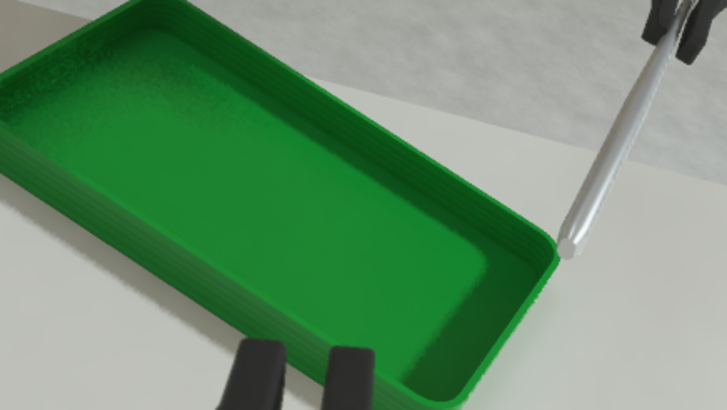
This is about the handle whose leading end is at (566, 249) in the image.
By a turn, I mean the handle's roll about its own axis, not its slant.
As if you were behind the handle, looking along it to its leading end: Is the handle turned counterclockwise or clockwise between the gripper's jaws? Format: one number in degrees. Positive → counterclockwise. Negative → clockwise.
-15
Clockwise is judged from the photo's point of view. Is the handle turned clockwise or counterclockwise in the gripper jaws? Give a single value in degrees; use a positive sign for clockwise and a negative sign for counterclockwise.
-15
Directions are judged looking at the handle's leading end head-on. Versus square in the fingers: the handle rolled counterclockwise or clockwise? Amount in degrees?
Counterclockwise, 15°
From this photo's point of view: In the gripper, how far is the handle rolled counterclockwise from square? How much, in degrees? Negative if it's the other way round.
15
